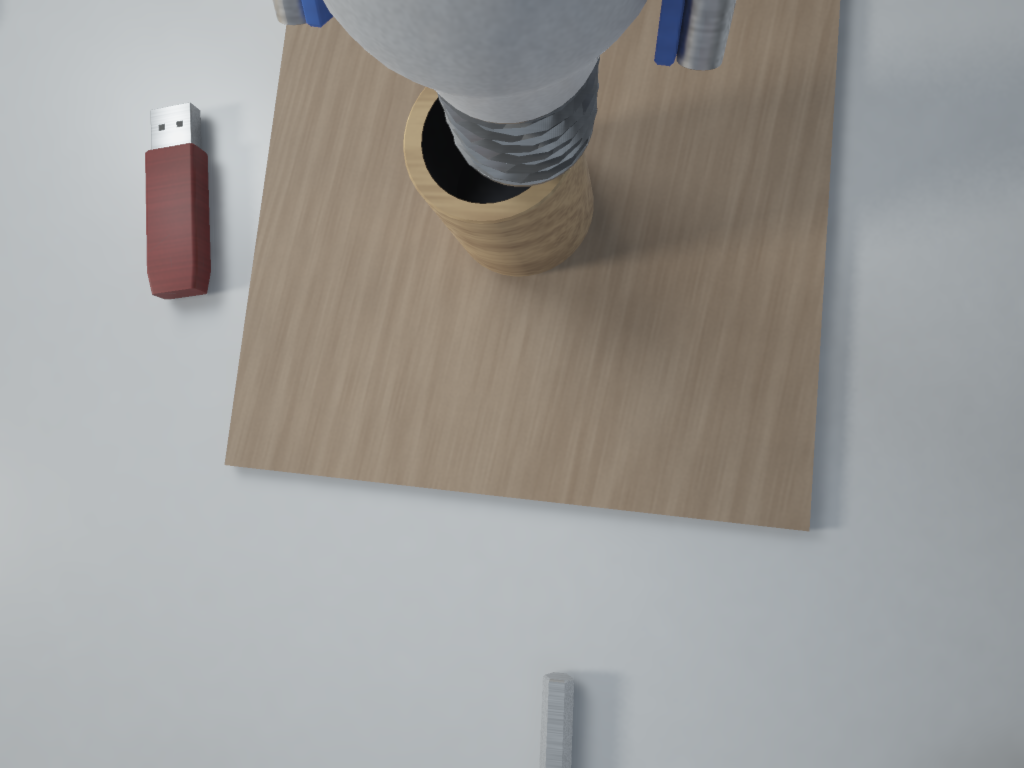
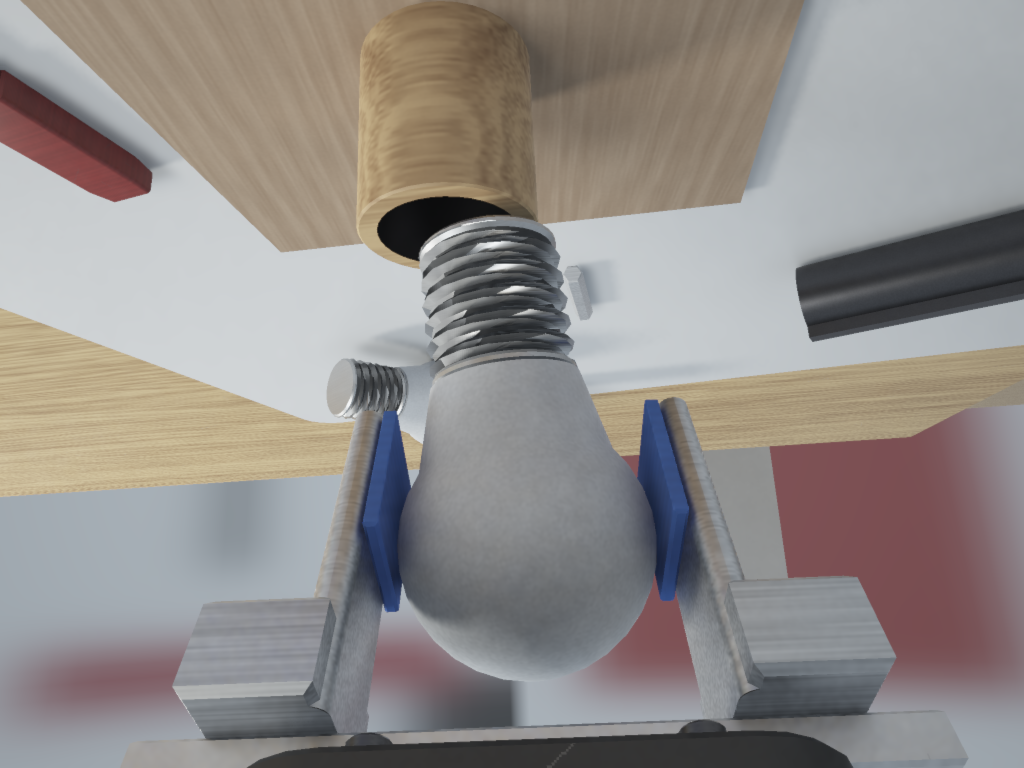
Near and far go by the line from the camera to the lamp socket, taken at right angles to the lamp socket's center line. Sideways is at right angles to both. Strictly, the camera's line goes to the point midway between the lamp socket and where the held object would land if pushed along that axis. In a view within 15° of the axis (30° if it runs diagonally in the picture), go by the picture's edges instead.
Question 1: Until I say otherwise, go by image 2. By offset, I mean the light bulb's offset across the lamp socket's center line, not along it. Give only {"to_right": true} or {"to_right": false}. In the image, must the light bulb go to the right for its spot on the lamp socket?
{"to_right": false}

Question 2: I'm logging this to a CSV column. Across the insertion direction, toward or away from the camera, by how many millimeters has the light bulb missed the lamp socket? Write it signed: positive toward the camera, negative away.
2

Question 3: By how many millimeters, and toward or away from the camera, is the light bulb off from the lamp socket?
2 mm toward the camera.

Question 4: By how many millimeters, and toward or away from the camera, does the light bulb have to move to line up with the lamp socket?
2 mm away from the camera.

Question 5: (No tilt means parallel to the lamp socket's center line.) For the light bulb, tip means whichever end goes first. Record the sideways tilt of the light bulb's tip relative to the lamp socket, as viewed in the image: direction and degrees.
Left, 5°
